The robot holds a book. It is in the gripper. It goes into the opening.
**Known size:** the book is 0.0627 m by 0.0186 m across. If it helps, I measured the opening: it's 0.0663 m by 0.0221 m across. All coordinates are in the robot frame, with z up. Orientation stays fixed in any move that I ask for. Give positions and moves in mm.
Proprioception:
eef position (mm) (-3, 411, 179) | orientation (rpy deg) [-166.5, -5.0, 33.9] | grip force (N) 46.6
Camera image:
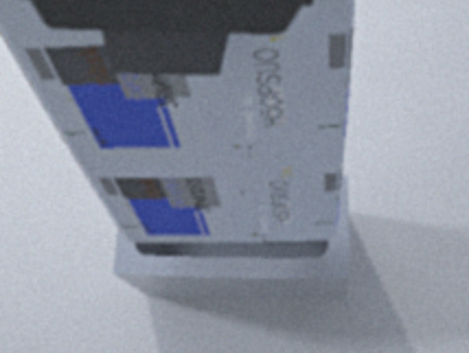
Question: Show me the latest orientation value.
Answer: [-166.5, -5.0, 33.9]
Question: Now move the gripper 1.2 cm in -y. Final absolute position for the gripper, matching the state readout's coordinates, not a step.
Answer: (-3, 399, 179)
